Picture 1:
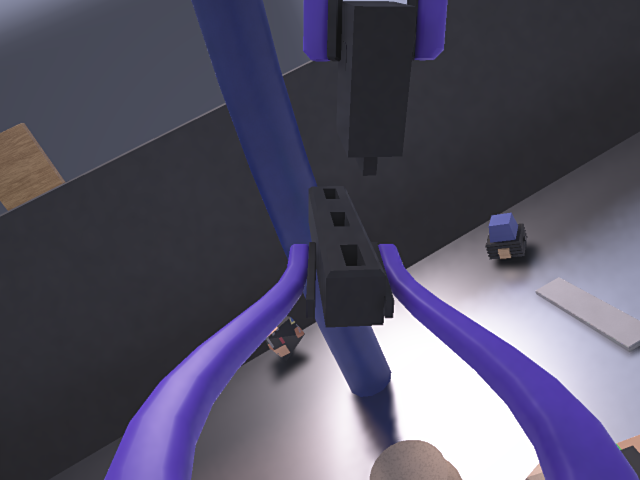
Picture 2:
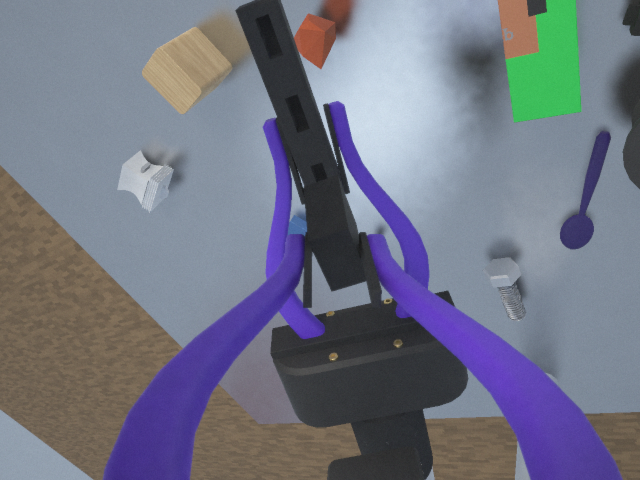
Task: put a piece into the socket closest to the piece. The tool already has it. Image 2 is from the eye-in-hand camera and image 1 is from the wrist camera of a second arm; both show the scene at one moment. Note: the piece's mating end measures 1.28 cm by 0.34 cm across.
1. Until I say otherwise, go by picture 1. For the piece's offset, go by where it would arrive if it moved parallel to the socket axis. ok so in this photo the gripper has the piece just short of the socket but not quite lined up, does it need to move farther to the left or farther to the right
farther to the left

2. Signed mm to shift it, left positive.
2.7 mm

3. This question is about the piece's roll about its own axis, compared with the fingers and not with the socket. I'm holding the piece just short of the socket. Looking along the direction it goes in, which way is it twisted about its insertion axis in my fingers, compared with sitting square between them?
Counterclockwise

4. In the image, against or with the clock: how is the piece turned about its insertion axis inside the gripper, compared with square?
against the clock

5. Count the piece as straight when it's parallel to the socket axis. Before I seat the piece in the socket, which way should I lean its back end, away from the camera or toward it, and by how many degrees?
Away from the camera, by 6.9 degrees.

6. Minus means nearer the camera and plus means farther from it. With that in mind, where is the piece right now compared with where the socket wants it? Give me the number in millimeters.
+3.5 mm

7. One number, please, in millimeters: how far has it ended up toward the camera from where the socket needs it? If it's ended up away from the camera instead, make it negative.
-3.5 mm

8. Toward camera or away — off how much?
3.5 mm away from the camera.
